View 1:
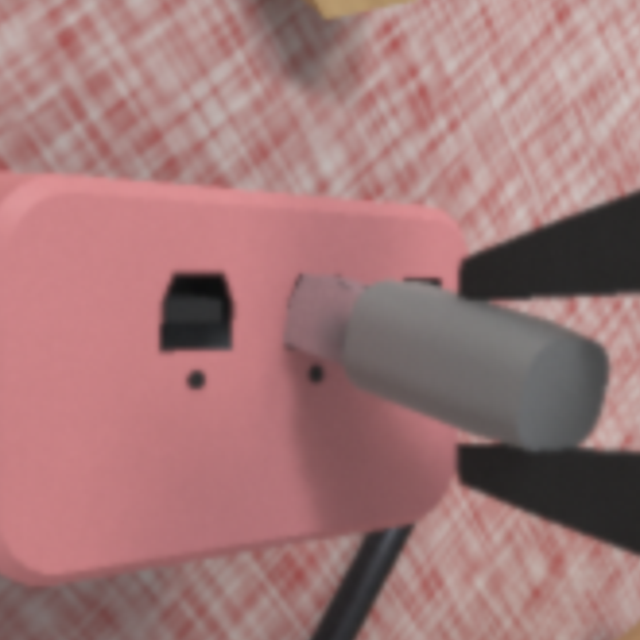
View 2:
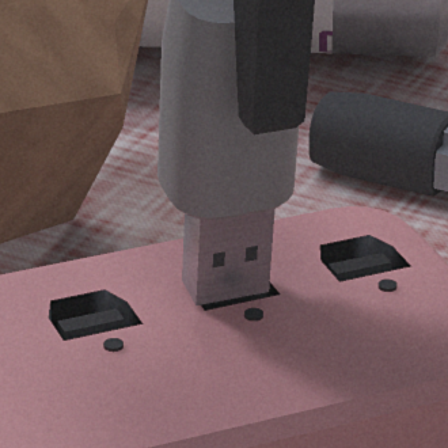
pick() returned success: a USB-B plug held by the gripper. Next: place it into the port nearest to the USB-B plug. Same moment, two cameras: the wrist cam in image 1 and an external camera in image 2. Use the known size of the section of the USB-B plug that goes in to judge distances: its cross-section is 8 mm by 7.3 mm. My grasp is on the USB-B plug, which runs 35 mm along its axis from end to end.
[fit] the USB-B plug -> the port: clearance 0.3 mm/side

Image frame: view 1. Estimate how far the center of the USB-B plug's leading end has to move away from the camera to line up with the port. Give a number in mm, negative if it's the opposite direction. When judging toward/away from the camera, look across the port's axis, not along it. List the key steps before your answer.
View 1: tip at (316, 309), port at (318, 311)
View 2: tip at (220, 279), port at (228, 284)
Let g be the gap along the axis, d the offset away from view 1's camera, and s the offset downward in view 1
s ≈ -0.2 mm
In view 1 it looks -0.2 mm out along the axis: 0.65 g + 0.76 d = -0.2
In view 2 it looks -0.8 mm across the axis (right is positive): 0.96 d + 0.28 s = -0.8
Solving: g = 0.6 mm, d = -0.8 mm
Answer: 0.8

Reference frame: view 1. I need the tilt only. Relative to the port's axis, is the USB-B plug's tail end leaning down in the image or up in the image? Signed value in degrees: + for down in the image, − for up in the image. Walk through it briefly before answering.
Tip at (316, 309)
30 mm back along its center line: (526, 381)
If it were straight, that would be at (533, 340)
The difference has a component of 42.0 px down in the image
At about 11.16 px/mm, that's 42.0 / 11.16 = 3.8 mm
Its tail end leans asin(3.8 / 30) = 7° that way, so its tip points up in the image
Answer: 7
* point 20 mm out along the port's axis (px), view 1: (453, 331)
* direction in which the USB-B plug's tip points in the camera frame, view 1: [-0.70, -0.26, 0.66]
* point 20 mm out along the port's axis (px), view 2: (229, 112)
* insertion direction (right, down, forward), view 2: [-0.04, 0.84, 0.55]
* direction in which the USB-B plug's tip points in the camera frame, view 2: [-0.08, 0.76, 0.64]
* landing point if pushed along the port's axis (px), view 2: (220, 284)
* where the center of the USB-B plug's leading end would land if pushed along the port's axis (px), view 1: (313, 308)
